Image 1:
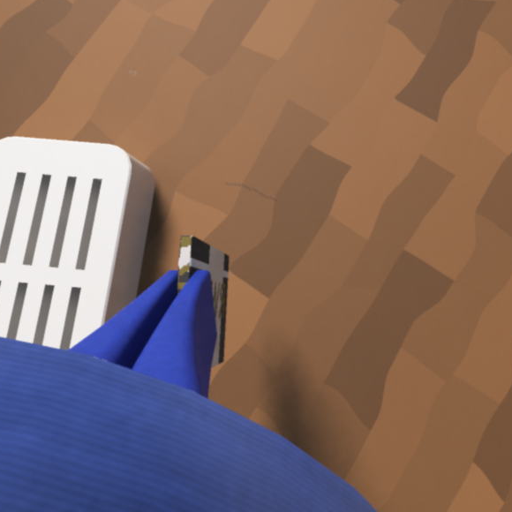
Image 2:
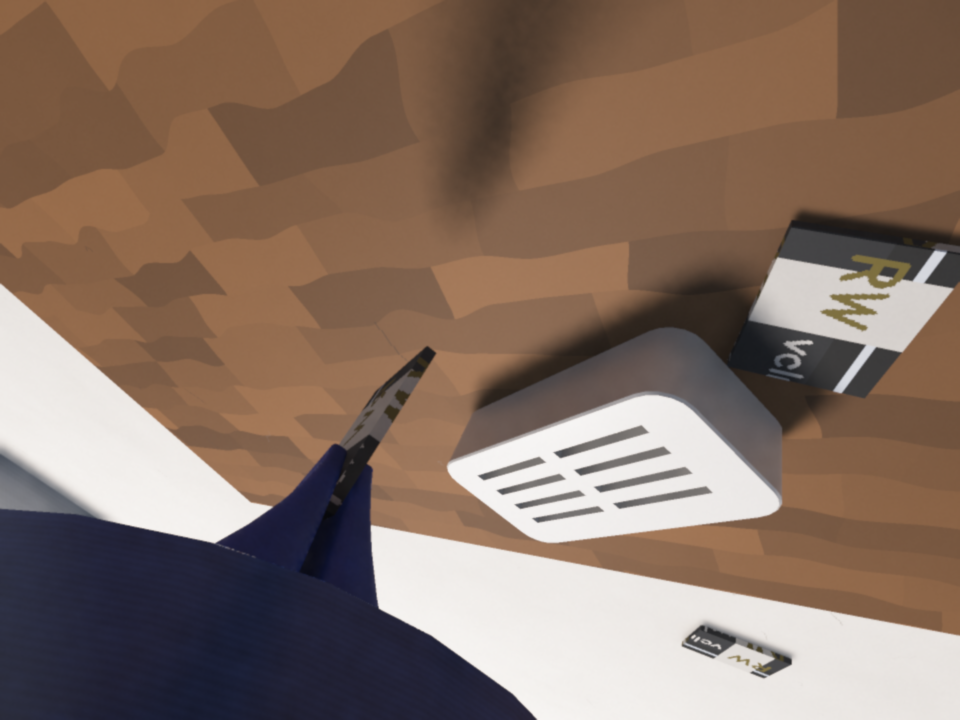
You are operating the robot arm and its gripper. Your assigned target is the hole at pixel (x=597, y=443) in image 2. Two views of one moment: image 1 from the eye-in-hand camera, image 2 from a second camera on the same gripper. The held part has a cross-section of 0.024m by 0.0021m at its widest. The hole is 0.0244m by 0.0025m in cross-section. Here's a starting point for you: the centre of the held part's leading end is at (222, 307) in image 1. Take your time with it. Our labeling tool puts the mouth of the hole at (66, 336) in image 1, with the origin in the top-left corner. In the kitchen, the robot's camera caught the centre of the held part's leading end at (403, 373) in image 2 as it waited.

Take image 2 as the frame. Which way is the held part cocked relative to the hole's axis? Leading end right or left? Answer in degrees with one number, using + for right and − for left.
+1
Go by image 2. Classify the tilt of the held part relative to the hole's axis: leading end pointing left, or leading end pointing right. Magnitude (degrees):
1° right
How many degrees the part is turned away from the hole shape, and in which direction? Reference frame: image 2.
5° counterclockwise
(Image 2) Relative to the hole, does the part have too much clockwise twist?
No.
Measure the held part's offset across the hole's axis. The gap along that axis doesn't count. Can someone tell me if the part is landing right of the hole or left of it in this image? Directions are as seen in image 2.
It's landing left of it.
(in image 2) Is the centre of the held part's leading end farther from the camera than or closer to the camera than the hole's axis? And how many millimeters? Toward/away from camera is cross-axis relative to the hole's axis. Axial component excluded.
9.2 mm closer
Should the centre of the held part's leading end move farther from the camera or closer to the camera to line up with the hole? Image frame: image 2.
farther
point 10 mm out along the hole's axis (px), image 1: (42, 340)
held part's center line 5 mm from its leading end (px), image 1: (217, 307)
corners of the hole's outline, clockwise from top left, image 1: (71, 286), (81, 287), (61, 388), (51, 387)
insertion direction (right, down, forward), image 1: [0.00, 0.21, 0.98]
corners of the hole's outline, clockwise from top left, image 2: (552, 452), (641, 424), (649, 432), (560, 458)
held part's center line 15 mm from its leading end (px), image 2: (362, 435)
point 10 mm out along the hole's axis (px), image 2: (586, 483)
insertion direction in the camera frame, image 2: [0.36, -0.70, 0.62]
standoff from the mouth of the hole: 9.8 mm
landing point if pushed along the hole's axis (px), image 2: (425, 338)
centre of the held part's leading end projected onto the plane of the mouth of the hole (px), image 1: (231, 306)
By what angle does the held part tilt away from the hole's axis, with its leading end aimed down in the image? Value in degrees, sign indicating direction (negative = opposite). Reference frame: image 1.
+2
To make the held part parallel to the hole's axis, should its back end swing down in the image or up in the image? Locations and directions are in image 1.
down
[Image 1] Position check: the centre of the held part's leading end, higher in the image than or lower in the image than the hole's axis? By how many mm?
1.2 mm higher
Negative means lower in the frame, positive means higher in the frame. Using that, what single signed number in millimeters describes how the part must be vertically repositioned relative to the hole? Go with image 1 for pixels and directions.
-1.2 mm
